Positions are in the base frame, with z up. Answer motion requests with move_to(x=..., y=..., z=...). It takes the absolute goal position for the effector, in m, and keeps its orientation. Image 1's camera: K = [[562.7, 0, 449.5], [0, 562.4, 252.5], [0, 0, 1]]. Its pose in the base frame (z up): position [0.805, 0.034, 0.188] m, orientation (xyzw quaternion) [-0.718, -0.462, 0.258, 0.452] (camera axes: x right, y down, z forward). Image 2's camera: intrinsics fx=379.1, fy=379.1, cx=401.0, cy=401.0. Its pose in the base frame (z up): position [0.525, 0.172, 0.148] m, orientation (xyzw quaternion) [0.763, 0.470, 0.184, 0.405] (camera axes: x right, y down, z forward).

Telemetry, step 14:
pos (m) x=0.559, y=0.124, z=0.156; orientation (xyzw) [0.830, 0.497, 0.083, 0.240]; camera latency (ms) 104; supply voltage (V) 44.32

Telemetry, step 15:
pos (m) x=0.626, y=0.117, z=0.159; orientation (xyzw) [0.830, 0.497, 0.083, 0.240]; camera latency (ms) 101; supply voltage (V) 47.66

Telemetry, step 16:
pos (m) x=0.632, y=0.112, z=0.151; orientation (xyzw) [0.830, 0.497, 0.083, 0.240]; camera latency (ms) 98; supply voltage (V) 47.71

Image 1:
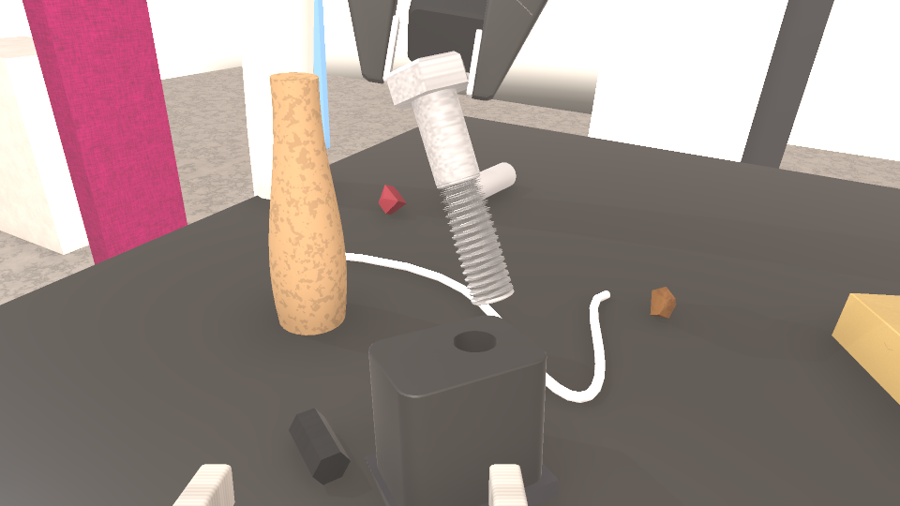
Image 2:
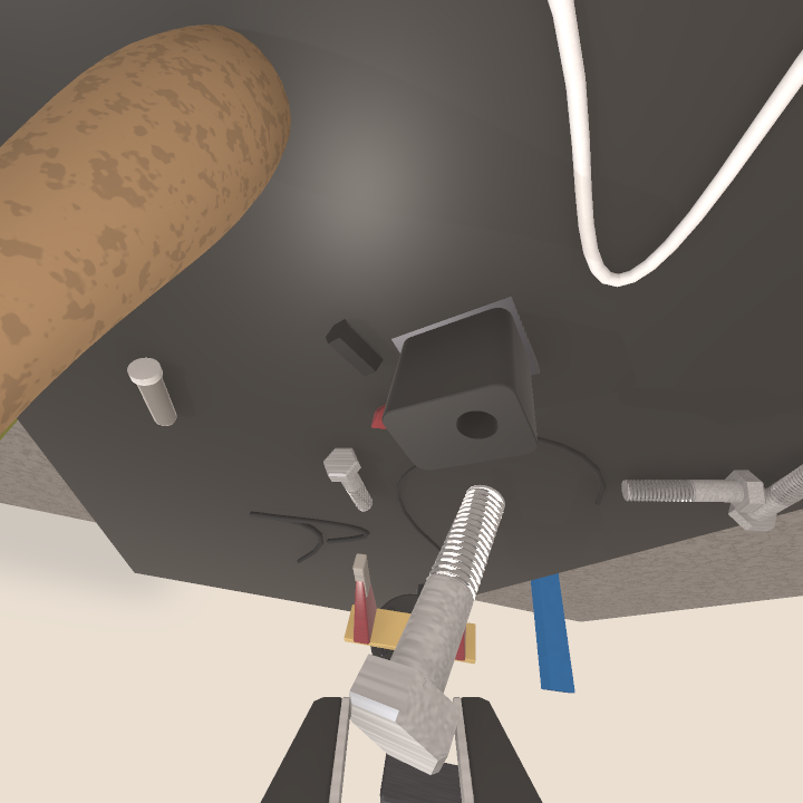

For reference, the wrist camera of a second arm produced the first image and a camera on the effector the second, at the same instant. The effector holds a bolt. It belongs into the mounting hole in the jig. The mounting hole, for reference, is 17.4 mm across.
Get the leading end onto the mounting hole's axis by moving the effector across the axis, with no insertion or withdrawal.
move_to(x=0.616, y=0.113, z=0.149)

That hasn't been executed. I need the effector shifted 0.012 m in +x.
move_to(x=0.644, y=0.112, z=0.151)

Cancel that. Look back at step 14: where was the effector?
x=0.559, y=0.124, z=0.156

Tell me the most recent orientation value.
[0.830, 0.497, 0.083, 0.240]

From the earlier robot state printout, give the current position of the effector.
x=0.632, y=0.112, z=0.151
